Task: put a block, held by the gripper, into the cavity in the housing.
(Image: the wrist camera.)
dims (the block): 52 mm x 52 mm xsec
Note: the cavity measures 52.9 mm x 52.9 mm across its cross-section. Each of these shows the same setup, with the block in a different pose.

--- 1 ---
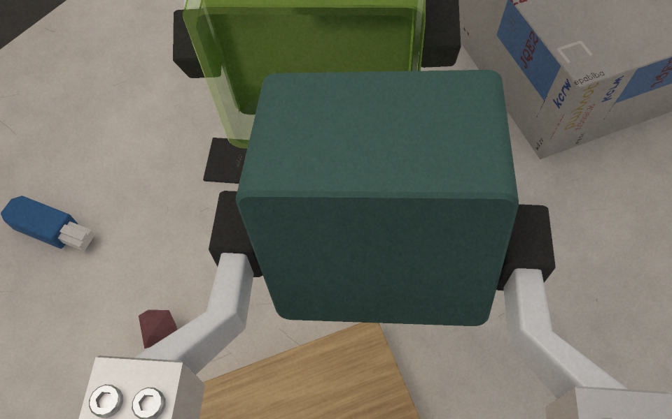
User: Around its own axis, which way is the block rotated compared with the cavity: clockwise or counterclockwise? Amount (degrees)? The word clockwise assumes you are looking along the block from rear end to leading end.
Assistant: Counterclockwise, 2°
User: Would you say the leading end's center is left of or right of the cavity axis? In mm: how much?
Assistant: Right, 19.7 mm
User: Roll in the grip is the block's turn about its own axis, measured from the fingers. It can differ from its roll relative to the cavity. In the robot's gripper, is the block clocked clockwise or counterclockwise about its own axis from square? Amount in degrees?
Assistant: Counterclockwise, 4°
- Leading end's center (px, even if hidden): (382, 151)

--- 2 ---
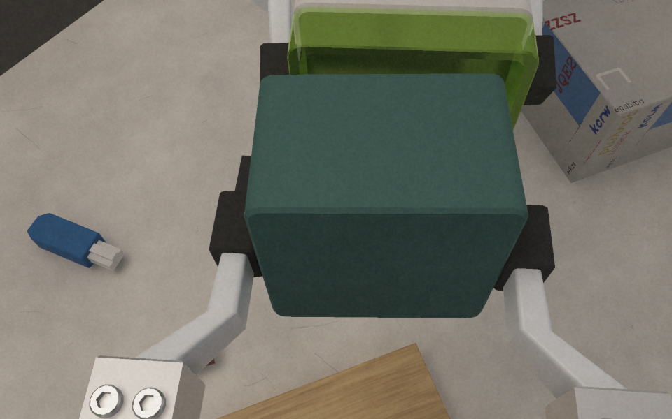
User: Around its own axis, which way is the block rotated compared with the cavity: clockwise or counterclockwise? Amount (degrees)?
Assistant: 0°
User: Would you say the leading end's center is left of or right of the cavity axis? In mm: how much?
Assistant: Left, 6.5 mm
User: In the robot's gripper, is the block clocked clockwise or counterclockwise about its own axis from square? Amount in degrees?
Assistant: 0°
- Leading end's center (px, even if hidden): (377, 148)

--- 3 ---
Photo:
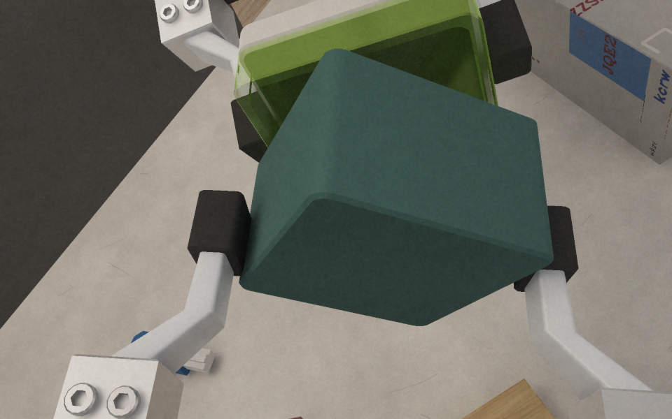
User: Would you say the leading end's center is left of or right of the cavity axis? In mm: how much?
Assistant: Right, 0.4 mm
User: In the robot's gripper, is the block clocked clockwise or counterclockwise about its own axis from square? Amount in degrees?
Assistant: Clockwise, 25°
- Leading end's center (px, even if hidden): (386, 146)

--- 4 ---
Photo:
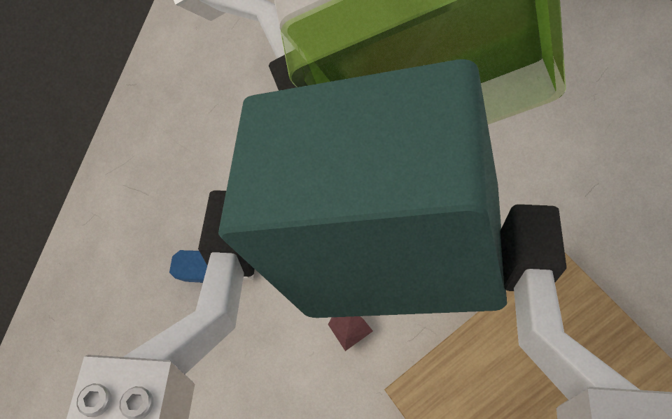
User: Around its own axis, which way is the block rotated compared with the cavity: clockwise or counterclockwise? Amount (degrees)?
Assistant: Clockwise, 5°
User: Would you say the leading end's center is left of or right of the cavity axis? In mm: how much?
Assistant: Left, 18.2 mm
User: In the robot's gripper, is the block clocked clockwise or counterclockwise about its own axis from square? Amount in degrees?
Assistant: Counterclockwise, 17°
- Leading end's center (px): (380, 146)

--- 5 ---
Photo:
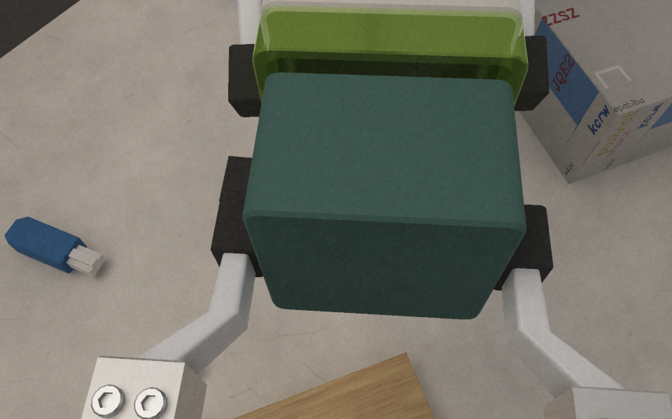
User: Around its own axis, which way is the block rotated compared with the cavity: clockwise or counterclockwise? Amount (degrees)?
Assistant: 0°
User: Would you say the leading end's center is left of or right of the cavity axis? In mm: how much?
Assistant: 0.0 mm
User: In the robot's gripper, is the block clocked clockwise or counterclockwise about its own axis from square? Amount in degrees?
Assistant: 0°
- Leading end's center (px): (382, 146)

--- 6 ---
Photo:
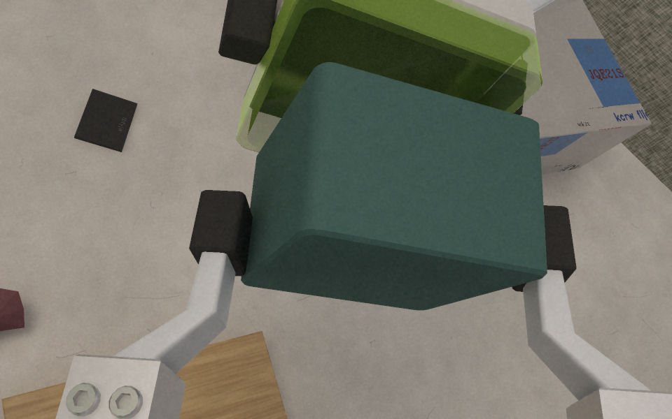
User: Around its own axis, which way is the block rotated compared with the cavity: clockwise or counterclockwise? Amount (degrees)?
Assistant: 0°
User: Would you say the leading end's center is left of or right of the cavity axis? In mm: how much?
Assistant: Right, 2.7 mm
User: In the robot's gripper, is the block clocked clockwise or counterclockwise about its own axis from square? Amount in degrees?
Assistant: Clockwise, 24°
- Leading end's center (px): (384, 141)

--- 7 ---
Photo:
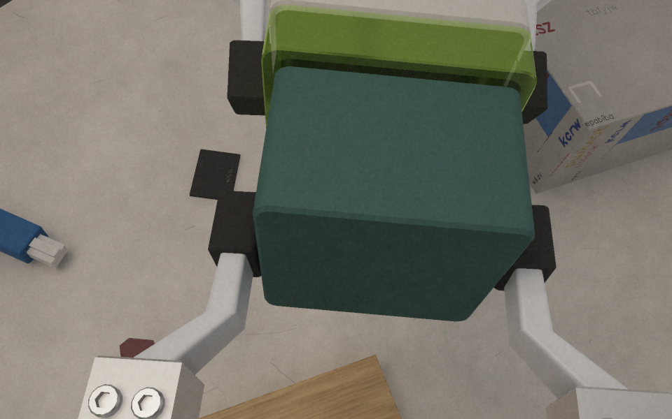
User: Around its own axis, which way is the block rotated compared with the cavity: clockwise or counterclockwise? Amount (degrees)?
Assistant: 0°
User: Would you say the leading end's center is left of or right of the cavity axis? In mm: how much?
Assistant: 0.0 mm
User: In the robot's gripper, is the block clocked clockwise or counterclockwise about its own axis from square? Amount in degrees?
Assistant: Clockwise, 5°
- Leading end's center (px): (383, 146)

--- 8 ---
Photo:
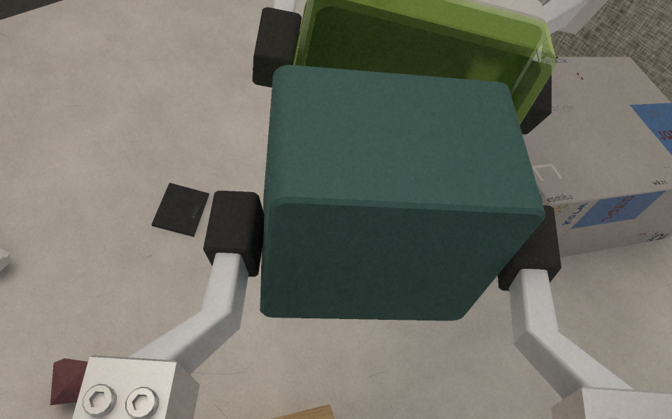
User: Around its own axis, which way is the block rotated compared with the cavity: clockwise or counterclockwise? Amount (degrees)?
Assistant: Counterclockwise, 4°
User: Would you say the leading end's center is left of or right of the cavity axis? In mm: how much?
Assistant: Left, 6.0 mm
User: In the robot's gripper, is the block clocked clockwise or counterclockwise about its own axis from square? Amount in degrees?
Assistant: Clockwise, 10°
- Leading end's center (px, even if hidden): (372, 149)
